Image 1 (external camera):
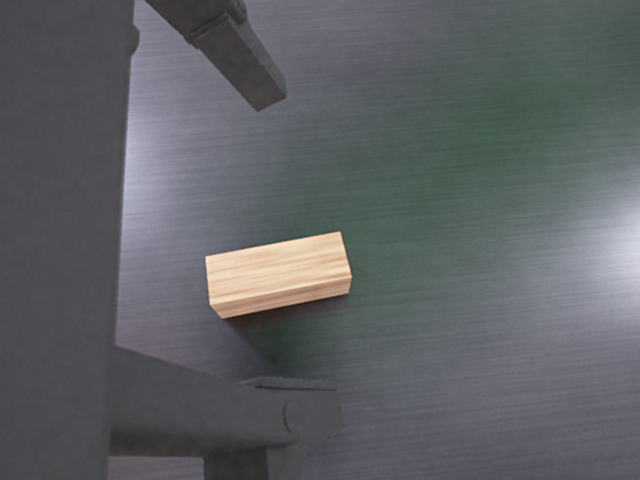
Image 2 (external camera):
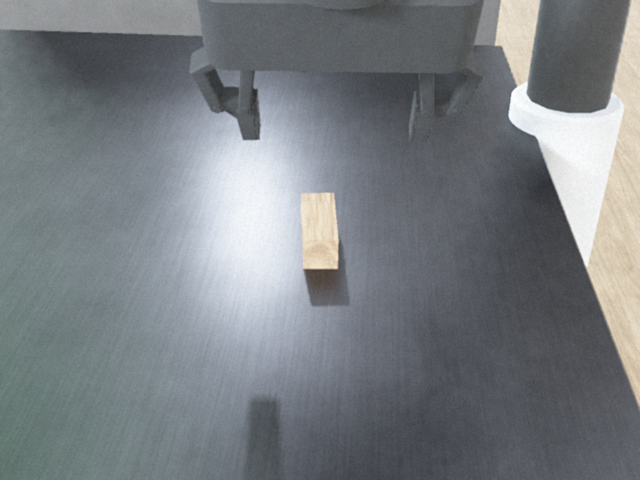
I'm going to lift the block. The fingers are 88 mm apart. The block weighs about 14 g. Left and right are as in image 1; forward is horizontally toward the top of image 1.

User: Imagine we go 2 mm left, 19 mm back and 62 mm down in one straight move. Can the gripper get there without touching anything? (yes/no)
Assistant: yes
